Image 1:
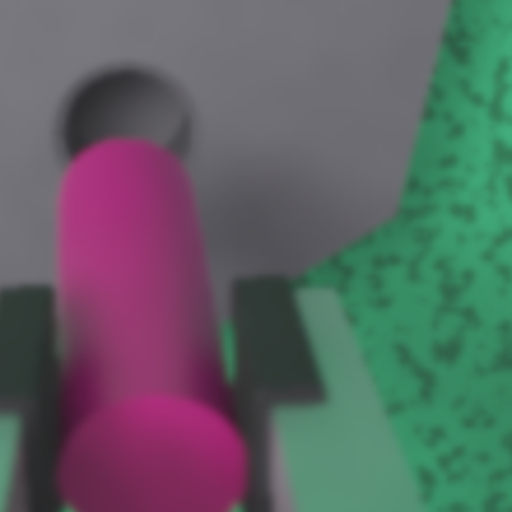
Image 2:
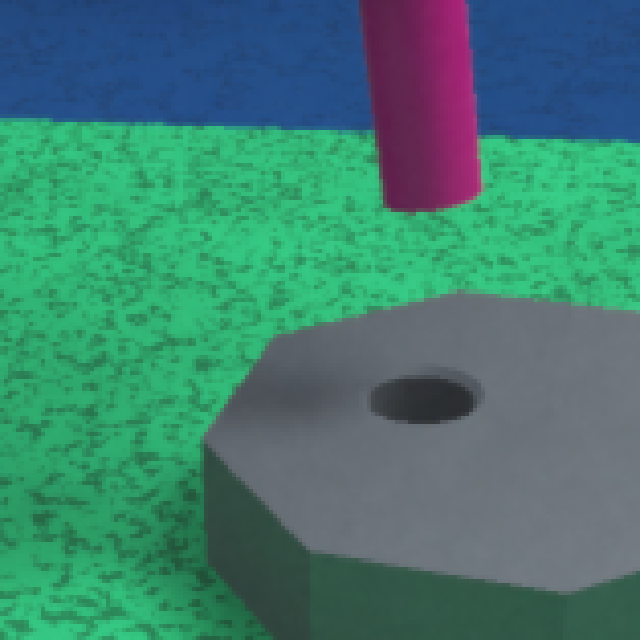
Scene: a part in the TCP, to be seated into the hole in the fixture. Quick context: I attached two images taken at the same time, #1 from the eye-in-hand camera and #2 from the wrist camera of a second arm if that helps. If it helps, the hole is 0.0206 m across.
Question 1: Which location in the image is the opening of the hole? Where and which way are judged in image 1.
(127, 136)
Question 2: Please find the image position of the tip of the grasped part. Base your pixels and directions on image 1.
(126, 200)
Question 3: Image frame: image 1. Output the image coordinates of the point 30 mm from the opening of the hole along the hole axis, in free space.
(126, 185)
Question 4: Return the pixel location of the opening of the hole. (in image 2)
(421, 393)
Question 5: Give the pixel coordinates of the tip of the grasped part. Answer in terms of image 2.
(432, 196)
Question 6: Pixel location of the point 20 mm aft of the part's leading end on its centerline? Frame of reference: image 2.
(420, 81)
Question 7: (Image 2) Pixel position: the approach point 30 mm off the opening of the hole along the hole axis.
(428, 245)
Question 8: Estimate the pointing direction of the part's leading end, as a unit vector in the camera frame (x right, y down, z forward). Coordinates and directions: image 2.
[0.18, 0.83, 0.53]
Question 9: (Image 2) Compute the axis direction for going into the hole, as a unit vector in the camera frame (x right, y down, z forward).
[0.04, 0.77, 0.63]
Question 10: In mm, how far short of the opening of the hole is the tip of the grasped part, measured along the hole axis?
39.3 mm
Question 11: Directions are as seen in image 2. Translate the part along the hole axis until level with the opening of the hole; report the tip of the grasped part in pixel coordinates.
(423, 394)
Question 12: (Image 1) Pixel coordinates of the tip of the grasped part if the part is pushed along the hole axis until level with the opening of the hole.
(127, 132)
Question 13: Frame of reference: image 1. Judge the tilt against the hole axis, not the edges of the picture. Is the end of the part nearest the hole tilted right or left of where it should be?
left
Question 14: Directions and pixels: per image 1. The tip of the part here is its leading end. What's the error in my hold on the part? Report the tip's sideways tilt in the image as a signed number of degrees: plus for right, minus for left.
-3°
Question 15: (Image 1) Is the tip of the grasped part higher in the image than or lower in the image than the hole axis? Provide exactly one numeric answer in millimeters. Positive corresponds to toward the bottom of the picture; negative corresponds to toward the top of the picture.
-0.6
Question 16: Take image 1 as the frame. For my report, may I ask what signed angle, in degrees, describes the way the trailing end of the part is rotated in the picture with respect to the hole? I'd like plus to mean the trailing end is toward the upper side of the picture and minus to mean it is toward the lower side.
-10°
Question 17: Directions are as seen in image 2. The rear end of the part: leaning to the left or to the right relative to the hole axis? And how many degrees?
9° left
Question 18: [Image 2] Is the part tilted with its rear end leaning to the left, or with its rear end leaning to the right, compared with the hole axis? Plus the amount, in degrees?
9° left
